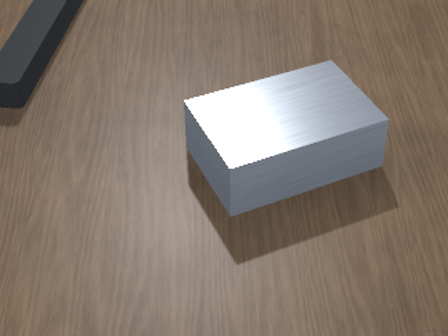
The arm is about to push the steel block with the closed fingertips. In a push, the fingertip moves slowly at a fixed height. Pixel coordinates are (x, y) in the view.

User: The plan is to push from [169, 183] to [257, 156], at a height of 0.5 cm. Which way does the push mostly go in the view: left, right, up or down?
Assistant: right

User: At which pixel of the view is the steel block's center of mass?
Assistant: [284, 133]

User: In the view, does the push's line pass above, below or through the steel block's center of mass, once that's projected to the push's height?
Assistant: Through it

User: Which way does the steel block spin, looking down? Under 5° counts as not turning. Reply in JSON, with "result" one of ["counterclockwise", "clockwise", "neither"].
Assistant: {"result": "neither"}
